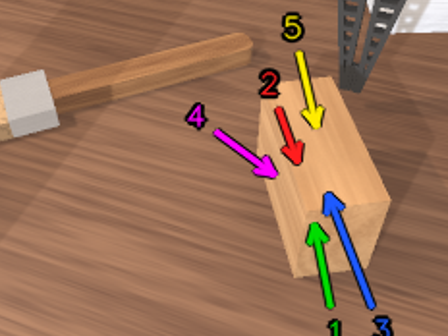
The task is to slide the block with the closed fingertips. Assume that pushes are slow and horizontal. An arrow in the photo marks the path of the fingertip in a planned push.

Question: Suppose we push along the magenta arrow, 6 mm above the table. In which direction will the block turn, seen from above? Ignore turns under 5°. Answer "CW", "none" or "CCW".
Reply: CW
